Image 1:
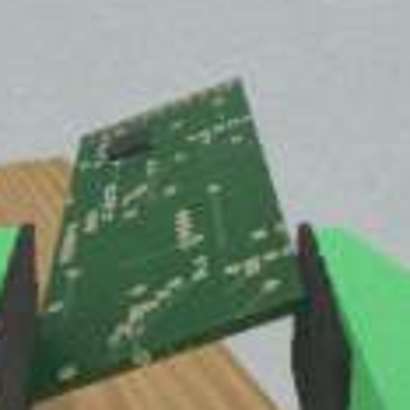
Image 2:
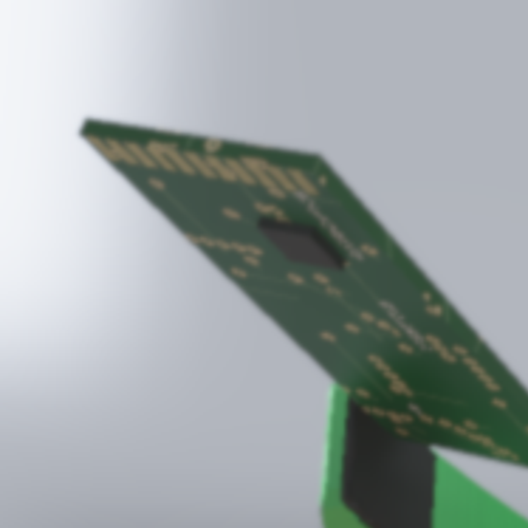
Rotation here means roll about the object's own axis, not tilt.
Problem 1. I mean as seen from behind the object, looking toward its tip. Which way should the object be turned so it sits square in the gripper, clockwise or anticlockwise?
Clockwise

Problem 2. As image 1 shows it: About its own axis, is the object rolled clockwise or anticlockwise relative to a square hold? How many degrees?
Anticlockwise, 21.3°

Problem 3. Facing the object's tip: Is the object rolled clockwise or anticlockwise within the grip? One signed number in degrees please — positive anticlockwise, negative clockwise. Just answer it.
-21.3

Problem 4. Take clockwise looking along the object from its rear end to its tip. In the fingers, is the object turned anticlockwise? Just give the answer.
Yes
